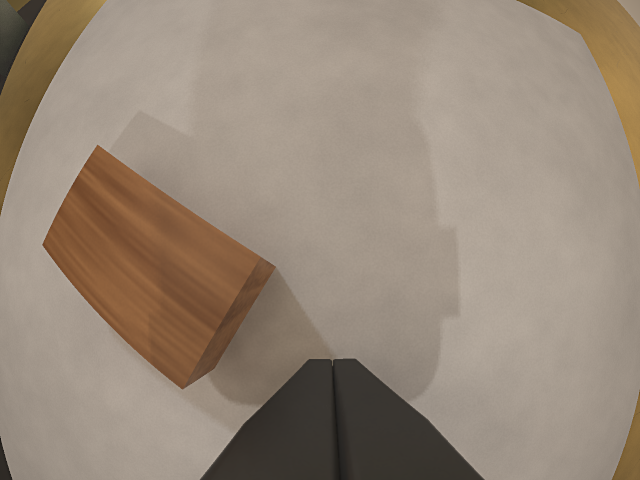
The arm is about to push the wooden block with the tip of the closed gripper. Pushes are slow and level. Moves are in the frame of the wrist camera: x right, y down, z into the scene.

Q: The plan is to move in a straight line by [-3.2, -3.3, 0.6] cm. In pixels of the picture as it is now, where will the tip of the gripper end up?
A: [230, 259]

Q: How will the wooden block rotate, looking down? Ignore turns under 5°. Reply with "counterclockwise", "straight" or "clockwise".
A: counterclockwise
